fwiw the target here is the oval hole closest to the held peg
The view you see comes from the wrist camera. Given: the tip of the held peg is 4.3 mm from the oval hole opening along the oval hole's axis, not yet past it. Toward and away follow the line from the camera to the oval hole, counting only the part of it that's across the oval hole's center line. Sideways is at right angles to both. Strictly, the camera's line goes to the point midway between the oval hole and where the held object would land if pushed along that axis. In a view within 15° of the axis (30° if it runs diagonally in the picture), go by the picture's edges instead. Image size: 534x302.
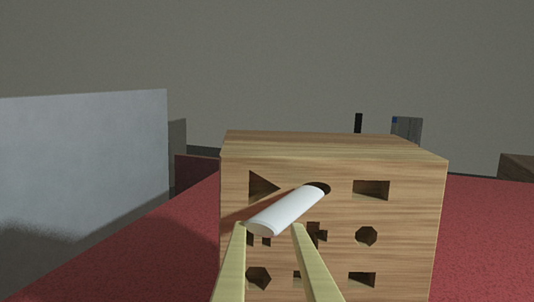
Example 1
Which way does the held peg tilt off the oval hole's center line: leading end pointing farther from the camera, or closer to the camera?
Farther
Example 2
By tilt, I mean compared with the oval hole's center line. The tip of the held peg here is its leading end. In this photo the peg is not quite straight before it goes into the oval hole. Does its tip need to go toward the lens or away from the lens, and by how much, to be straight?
Toward the lens, 17°
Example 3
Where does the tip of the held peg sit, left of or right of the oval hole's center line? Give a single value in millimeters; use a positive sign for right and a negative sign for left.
-2.3
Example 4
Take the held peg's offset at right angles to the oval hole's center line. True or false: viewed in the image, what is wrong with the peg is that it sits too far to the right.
False
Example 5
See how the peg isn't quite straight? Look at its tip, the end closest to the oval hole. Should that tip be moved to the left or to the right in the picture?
Left
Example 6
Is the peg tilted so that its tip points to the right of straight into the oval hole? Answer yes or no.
yes
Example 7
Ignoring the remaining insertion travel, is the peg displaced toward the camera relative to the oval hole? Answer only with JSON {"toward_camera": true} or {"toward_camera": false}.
{"toward_camera": true}
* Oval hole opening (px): (315, 189)
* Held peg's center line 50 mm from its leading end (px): (265, 225)
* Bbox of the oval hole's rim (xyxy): [300, 181, 330, 196]
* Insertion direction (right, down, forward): [-0.04, -0.21, 0.98]
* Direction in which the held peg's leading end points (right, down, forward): [0.46, -0.14, 0.88]
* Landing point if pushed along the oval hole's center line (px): (309, 188)
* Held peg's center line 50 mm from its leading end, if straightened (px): (334, 237)
